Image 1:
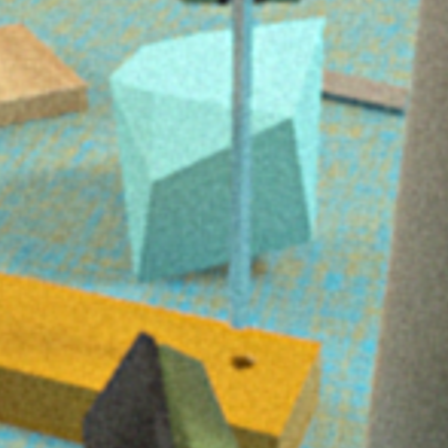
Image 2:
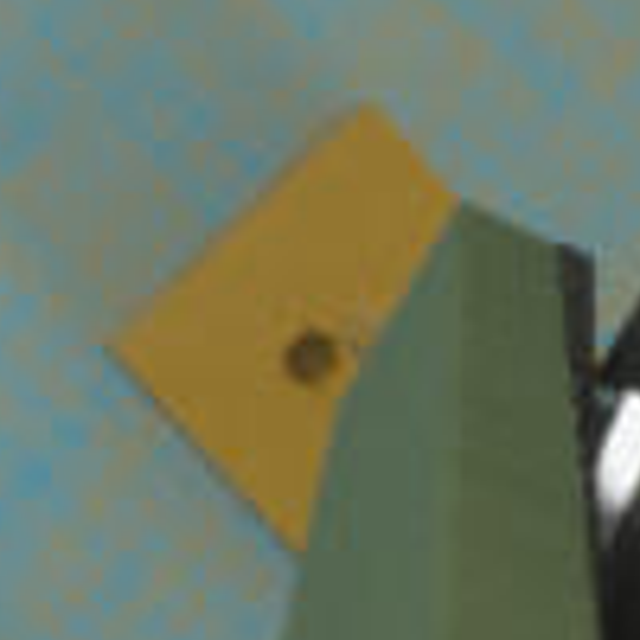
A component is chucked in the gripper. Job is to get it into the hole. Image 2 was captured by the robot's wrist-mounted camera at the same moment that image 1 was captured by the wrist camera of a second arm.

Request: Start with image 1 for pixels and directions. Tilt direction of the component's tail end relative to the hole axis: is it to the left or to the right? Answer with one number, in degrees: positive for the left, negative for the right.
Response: +0.1
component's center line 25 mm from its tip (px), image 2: [434, 361]

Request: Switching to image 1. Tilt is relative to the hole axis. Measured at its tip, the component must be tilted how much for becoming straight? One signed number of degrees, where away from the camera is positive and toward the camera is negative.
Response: +2.7°

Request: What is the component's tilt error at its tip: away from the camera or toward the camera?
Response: The tip is off by 2.7° toward the camera.
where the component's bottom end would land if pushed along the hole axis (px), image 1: [238, 370]
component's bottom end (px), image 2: [361, 332]
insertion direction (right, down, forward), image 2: [-0.24, 0.19, 0.95]

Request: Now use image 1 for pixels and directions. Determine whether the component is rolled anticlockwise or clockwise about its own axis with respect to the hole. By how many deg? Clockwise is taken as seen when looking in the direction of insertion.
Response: Hard to tell from this view: somewhere between 13.0 deg anticlockwise and 45.0 deg anticlockwise. A closer look or another angle would help.
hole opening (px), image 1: [242, 361]
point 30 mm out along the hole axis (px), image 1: [244, 191]

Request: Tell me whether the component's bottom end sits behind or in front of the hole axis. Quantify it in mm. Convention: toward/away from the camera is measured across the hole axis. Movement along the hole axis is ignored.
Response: in front, 3 mm

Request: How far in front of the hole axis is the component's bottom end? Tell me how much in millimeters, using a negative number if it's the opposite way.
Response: +3
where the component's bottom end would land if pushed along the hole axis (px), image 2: [338, 329]
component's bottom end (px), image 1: [238, 324]
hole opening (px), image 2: [312, 358]
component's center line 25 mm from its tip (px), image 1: [240, 175]
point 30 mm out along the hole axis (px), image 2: [401, 374]
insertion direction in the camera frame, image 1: [0.05, 0.93, 0.35]

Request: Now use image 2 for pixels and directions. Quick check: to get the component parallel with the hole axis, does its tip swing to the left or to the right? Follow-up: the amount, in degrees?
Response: left, 1.2 deg

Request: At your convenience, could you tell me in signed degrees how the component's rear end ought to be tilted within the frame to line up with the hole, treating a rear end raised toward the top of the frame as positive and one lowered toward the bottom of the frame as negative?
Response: +2.4°

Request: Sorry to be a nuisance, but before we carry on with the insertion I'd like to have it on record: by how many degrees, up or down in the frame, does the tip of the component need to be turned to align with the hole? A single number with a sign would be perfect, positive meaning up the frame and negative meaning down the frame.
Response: -2.4°
